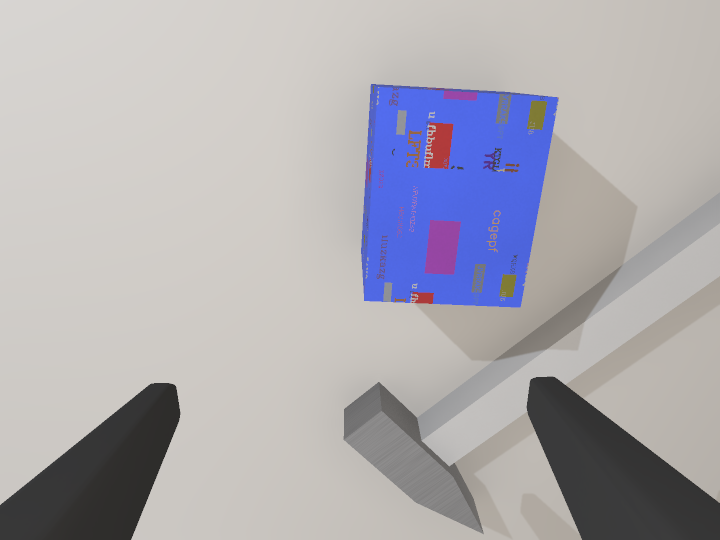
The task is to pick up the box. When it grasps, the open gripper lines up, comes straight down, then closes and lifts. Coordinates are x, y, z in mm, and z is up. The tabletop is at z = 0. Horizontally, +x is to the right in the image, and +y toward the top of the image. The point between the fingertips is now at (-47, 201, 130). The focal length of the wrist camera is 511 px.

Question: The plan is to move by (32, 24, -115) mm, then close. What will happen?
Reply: It's held firmly, and lifts cleanly.

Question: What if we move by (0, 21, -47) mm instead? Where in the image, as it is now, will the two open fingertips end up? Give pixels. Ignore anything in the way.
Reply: (220, 243) and (484, 240)

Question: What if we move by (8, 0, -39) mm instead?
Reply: (249, 319) and (512, 315)
